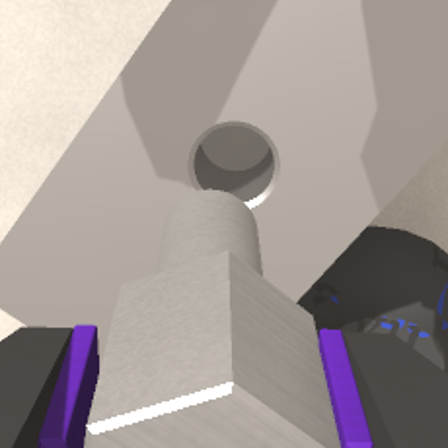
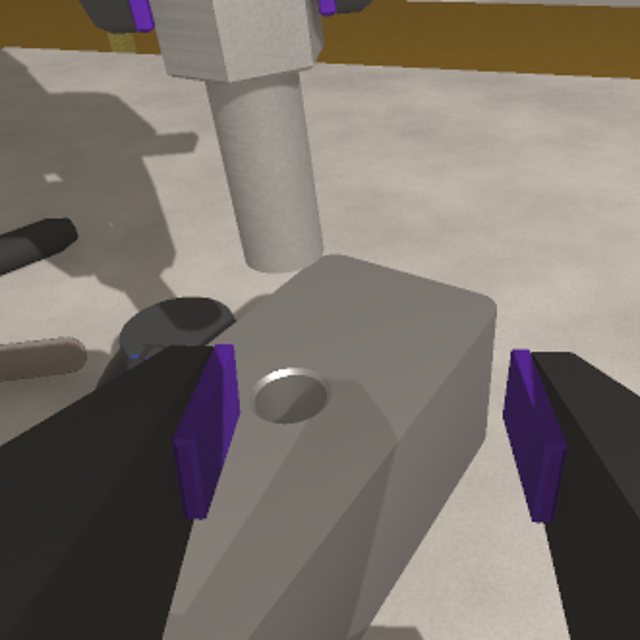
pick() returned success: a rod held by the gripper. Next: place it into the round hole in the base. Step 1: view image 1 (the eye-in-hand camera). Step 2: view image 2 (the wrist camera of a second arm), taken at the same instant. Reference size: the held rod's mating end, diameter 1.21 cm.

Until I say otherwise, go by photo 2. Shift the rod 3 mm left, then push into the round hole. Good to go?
Yes. It's already straight, so go ahead.
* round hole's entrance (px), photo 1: (234, 167)
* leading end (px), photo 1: (210, 234)
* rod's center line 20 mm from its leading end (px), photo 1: (209, 307)
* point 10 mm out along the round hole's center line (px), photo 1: (232, 187)
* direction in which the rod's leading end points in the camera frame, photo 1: [-0.02, -0.48, 0.88]
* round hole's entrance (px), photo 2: (290, 394)
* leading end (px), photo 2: (284, 252)
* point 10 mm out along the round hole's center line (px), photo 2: (283, 351)
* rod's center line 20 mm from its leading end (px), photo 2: (260, 123)
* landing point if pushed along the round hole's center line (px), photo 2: (304, 392)
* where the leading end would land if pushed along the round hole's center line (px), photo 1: (218, 168)

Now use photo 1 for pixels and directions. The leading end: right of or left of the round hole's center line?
left
